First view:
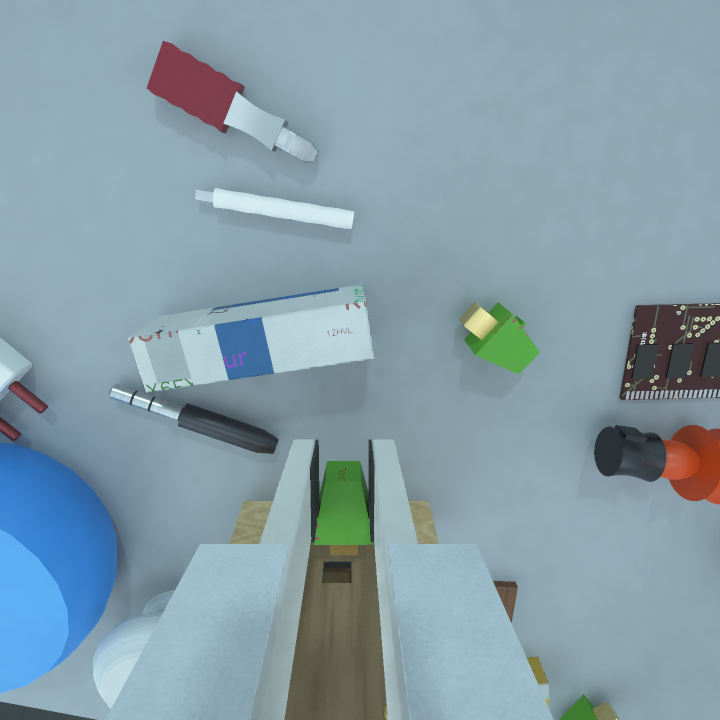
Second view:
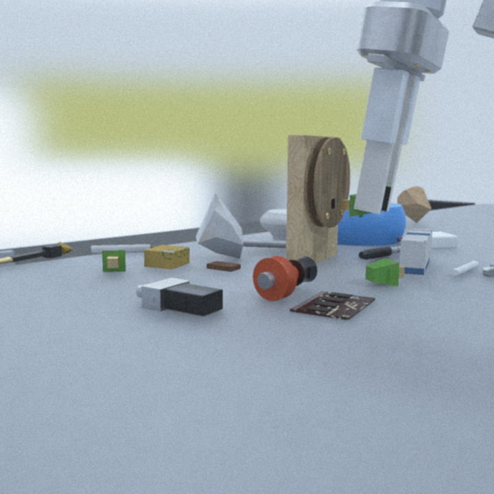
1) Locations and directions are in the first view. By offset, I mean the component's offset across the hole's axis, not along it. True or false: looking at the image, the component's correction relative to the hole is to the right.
False
